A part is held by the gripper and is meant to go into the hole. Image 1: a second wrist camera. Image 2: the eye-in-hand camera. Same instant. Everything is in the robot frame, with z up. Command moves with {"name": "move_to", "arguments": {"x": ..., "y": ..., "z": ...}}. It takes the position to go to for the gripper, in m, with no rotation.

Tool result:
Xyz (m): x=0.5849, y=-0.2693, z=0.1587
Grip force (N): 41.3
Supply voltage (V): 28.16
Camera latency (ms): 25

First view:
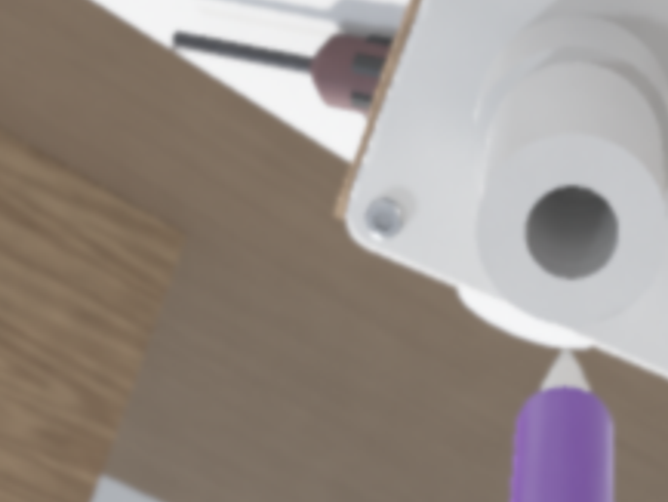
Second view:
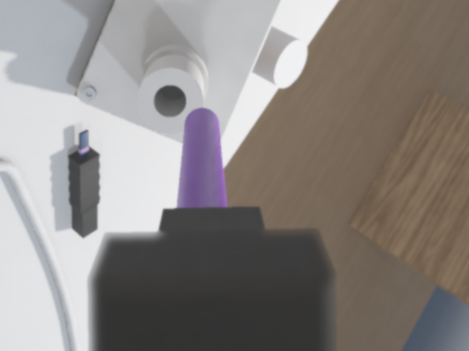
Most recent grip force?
41.3 N
